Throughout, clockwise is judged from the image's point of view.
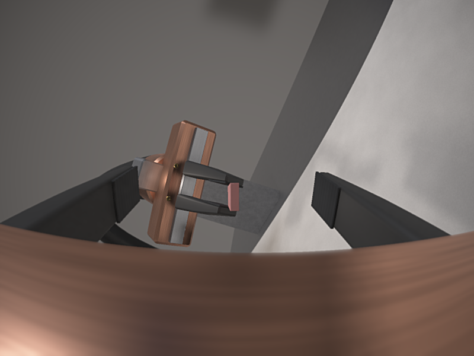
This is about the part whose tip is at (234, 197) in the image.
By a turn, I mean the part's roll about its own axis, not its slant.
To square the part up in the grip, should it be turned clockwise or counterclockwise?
Clockwise
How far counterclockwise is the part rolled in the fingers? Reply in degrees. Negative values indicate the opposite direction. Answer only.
13
